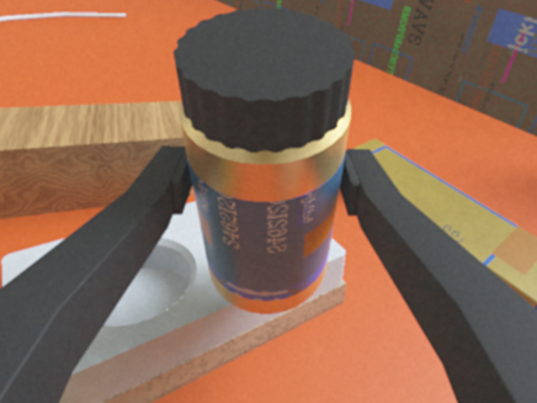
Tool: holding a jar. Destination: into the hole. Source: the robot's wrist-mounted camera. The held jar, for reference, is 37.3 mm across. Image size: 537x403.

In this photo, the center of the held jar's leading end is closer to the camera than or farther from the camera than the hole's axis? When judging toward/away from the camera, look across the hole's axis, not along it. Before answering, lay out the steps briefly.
Leading end at (268,258), hole at (133,275)
Gap along the axis ≈ 15.4 mm
Pushed straight in, it lands at (267,295)
Its miss has a component of 39.3 px closer to the camera
Scale that way ≈ 2.14 px/mm
Offset = 39.3 / 2.14 = 18.4 mm
So: Closer
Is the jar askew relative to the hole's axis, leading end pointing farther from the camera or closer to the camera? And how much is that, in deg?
Farther, 18°
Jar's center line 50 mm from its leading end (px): (266,143)
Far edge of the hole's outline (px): (138,240)
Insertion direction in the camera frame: [-0.05, 0.93, 0.37]
